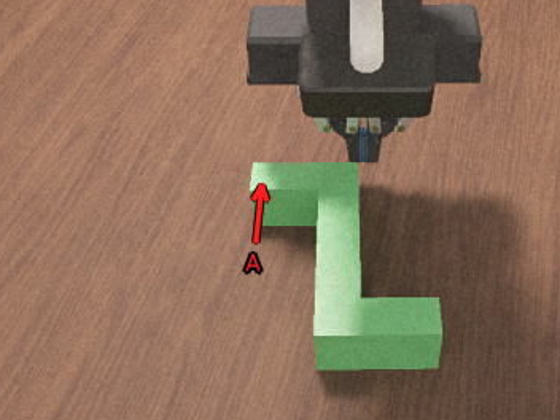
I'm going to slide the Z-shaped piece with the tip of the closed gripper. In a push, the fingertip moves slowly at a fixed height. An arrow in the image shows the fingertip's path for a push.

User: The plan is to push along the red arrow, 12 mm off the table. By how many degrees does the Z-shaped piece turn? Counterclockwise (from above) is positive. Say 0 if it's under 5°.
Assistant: -10
